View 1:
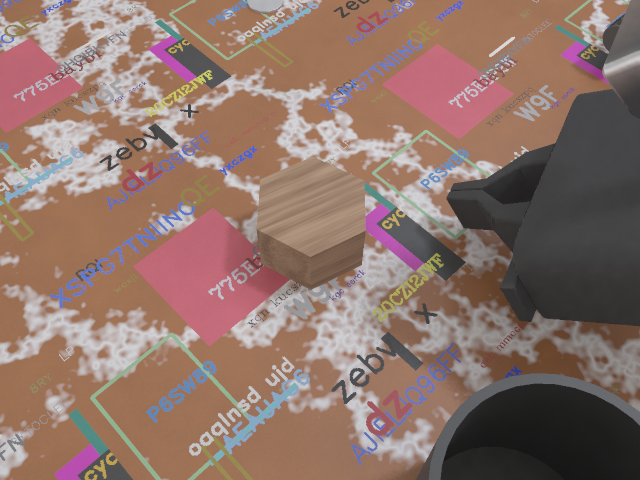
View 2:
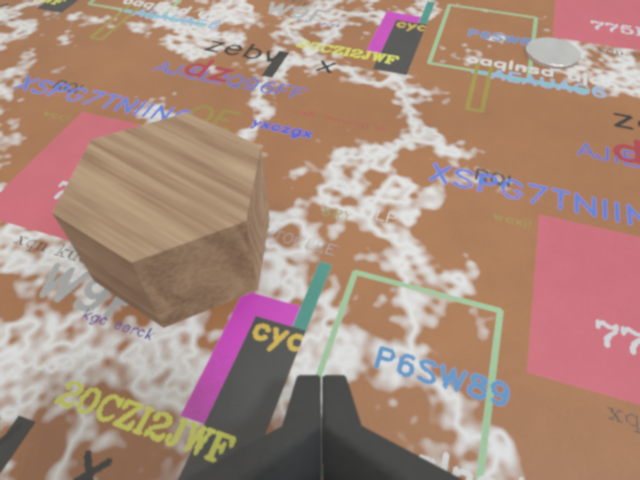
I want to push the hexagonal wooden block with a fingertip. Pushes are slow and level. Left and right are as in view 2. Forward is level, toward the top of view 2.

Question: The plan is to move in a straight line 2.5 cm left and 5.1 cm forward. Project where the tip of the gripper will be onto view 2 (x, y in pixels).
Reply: (232, 241)

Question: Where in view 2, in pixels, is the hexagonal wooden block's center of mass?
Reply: (175, 215)

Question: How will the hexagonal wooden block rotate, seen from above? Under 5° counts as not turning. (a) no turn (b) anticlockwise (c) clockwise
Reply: b

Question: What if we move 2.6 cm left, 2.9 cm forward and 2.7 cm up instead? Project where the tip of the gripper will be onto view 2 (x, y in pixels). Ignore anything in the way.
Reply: (198, 242)

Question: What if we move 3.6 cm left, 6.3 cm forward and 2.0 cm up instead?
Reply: (188, 158)
